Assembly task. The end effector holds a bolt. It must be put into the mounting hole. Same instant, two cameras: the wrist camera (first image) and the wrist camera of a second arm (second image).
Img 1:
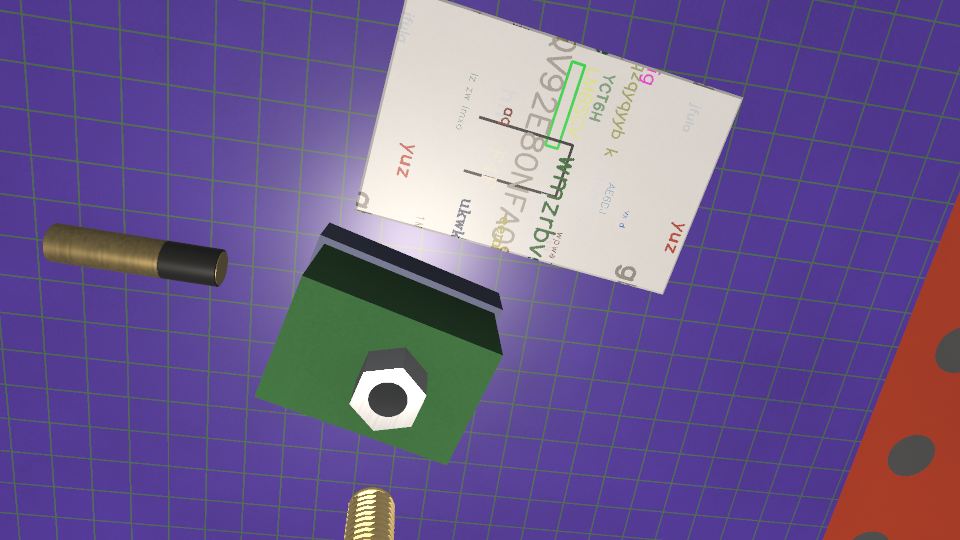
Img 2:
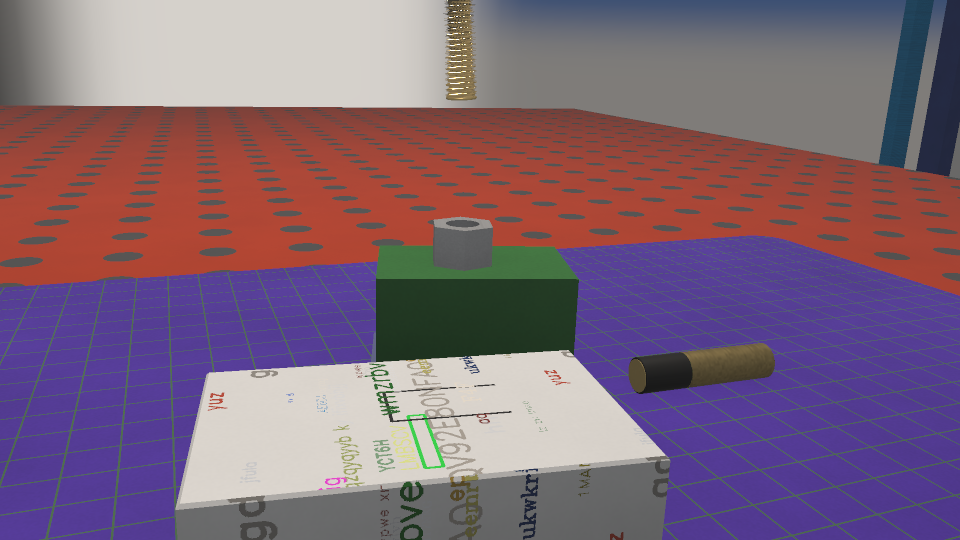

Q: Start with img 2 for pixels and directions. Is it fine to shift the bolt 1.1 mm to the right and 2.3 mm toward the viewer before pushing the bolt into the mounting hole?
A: Not yet. Swing the bolt's rear end 3 degrees to the right and 2 degrees away from the viewer, pivoting on its tip. Then make that move, and push it straight in.
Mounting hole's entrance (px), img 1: (387, 399)
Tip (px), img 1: (371, 504)
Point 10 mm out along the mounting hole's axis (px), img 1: (383, 424)
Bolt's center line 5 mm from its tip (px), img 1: (370, 524)
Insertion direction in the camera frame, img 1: [-0.05, -0.31, 0.95]
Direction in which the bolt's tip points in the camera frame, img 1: [-0.11, -0.30, 0.95]
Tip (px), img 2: (461, 99)
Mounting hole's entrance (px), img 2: (462, 223)
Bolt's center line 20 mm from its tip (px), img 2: (459, 14)
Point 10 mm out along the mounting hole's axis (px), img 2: (463, 184)
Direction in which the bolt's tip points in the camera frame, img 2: [0.02, 0.95, 0.31]
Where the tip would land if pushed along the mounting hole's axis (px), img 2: (458, 221)
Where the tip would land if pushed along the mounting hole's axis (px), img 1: (387, 410)
